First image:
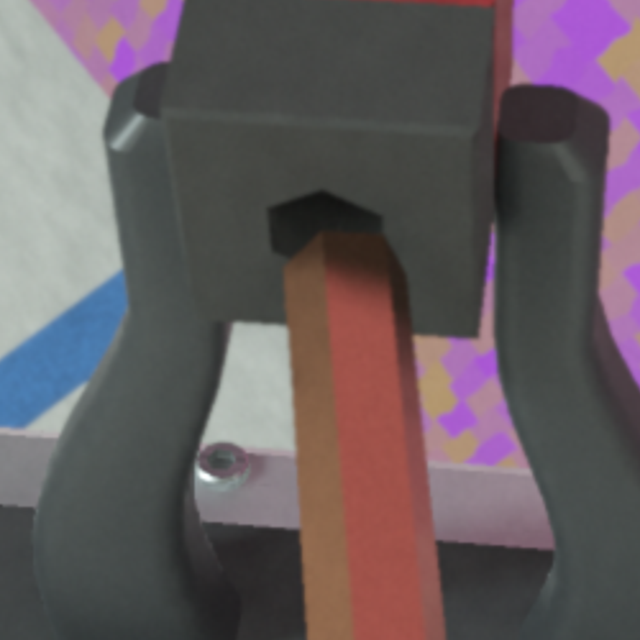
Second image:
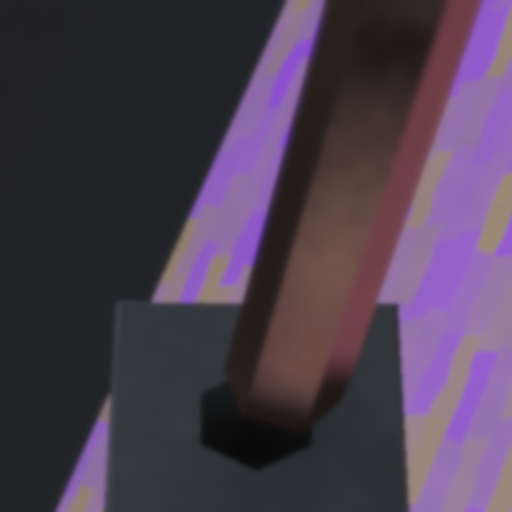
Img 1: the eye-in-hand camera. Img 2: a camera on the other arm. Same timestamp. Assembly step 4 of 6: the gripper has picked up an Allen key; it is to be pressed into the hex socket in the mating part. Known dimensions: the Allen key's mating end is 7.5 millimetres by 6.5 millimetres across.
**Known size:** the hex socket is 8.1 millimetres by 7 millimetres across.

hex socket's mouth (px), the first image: x=326, y=233
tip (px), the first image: x=344, y=265
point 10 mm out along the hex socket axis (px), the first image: x=303, y=365
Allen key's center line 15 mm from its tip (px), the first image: x=361, y=460
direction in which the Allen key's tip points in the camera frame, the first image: [-0.07, -0.80, 0.60]
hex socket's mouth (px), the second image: x=256, y=418
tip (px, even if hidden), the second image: x=280, y=391
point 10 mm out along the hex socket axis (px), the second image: x=257, y=314
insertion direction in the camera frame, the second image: [0.00, 0.57, 0.82]
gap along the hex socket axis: 3 mm
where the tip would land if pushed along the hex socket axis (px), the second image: x=280, y=416
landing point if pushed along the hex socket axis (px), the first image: x=350, y=233
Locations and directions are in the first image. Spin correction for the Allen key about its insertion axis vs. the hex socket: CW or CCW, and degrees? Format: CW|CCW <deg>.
CW 19
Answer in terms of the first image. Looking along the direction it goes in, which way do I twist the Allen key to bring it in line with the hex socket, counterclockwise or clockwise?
Twist it 19° clockwise.
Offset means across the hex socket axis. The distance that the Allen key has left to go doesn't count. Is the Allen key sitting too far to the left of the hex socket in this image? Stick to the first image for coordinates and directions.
No
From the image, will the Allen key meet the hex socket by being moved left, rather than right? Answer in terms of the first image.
Yes
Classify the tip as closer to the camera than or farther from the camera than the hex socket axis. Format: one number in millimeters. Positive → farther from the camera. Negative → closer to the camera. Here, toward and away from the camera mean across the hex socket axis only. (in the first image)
0
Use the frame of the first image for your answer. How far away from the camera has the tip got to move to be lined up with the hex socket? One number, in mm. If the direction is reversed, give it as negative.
0
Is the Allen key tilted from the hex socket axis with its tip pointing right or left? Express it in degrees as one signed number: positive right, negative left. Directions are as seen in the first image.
-10
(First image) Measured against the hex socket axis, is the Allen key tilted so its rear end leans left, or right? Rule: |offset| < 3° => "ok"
right
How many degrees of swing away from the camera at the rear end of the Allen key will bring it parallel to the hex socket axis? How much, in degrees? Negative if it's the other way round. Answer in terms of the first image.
5
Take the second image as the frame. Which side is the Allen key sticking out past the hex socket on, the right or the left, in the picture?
right
